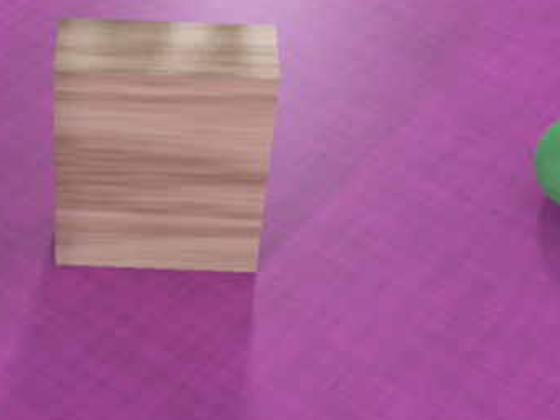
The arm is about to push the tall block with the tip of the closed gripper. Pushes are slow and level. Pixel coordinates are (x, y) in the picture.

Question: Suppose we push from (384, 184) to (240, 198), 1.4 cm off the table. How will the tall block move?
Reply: It slides along with almost no turn.
